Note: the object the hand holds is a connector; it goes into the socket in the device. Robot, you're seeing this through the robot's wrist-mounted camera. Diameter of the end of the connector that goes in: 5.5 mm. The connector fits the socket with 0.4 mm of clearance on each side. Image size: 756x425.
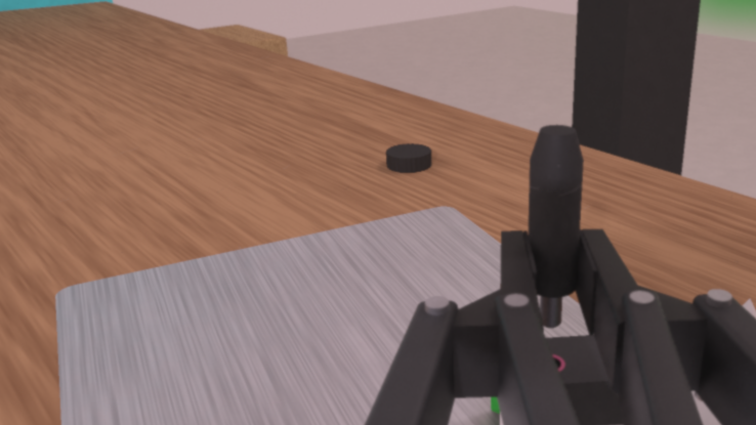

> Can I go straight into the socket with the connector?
Yes. It's lined up and straight, so guide it straight in.

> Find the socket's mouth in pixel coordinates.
(549, 363)

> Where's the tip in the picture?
(550, 324)

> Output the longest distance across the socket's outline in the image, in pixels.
25

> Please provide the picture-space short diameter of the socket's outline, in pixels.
14

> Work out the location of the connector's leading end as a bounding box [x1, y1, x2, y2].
[542, 320, 558, 328]

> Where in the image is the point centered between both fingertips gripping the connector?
(551, 260)

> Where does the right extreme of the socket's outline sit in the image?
(561, 364)

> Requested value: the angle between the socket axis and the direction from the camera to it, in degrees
55

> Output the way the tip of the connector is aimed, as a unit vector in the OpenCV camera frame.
[0.00, 0.92, 0.39]
